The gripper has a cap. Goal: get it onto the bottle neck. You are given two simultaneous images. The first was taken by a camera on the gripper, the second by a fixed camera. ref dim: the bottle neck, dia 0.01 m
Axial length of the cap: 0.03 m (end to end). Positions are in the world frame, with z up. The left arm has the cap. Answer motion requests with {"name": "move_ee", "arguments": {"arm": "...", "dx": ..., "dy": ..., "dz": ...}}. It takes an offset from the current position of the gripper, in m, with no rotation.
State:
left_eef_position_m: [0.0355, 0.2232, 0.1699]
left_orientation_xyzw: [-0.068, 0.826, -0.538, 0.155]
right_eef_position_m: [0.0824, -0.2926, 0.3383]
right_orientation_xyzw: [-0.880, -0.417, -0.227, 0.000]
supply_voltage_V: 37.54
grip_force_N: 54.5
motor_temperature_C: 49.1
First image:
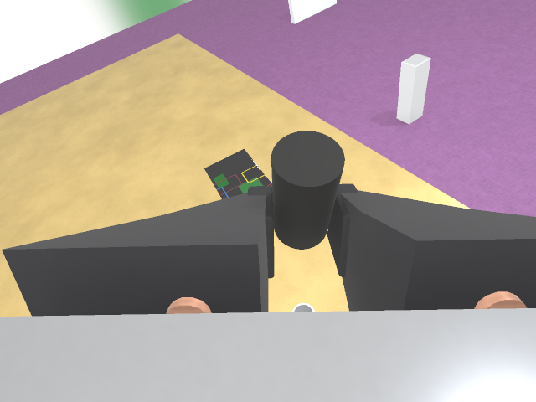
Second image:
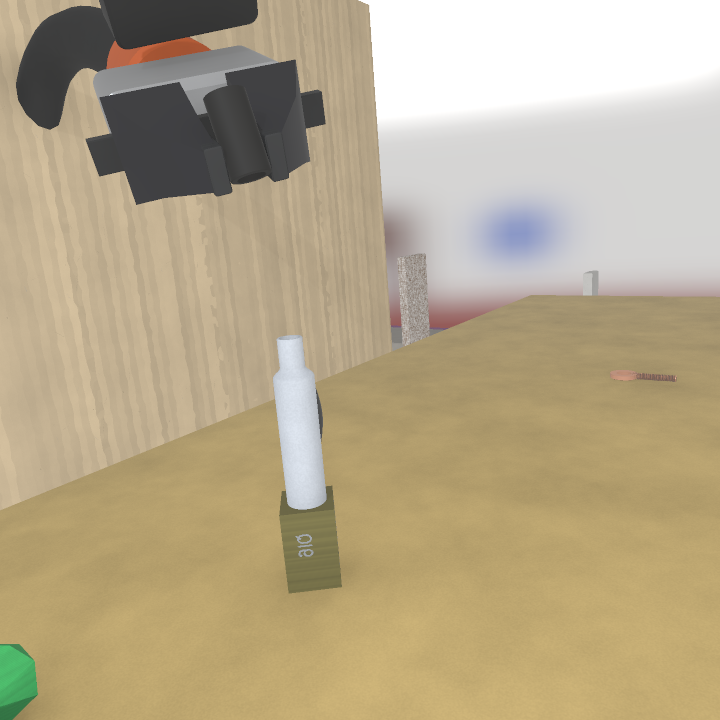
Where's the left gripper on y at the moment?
0.2232 m
